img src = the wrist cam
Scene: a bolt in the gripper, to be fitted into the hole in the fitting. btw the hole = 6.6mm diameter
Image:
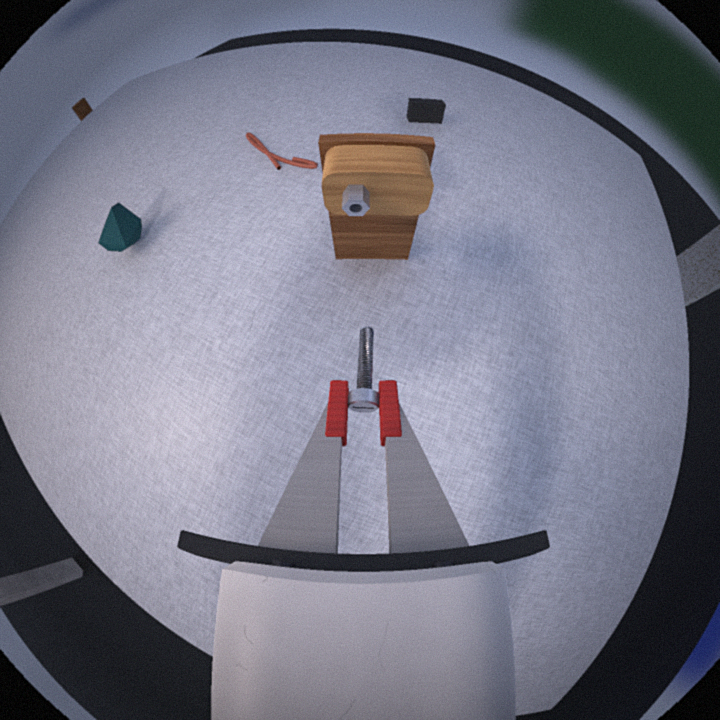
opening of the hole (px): (355, 208)
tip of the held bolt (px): (366, 330)
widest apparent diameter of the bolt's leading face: 14 px
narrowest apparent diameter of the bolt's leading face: 8 px
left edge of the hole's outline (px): (349, 208)
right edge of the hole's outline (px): (362, 208)
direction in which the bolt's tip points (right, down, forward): [0.04, -0.86, 0.50]
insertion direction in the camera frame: [0.00, -0.97, 0.23]
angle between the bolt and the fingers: 16 degrees
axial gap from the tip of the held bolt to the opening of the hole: 63.7 mm
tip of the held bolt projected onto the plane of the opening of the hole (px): (366, 214)
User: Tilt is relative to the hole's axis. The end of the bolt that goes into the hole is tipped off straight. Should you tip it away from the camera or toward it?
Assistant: toward
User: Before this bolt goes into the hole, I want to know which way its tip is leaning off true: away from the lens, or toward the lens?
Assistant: Away from the lens
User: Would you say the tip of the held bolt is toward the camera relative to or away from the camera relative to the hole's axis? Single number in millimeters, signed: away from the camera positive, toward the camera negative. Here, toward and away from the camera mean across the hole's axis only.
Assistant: +4.5
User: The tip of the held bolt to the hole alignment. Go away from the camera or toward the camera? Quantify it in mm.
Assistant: toward, 4.5 mm
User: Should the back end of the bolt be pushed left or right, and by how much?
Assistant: Right, 3°
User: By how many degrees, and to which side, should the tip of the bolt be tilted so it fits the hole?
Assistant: 3° to the left
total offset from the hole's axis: 7.0 mm
